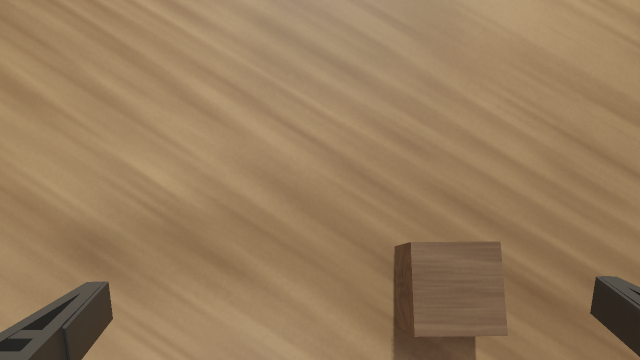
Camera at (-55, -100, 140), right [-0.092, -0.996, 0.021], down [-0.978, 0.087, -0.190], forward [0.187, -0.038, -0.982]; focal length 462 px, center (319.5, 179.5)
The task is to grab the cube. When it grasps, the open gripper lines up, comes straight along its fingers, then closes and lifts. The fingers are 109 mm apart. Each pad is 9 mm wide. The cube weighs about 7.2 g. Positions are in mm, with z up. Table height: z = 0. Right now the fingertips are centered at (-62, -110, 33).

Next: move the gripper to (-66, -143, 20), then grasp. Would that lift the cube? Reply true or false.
true

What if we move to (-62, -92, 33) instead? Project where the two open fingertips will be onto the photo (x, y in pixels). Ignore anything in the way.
(28, 308) and (515, 302)

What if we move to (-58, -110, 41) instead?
(93, 282) and (613, 277)
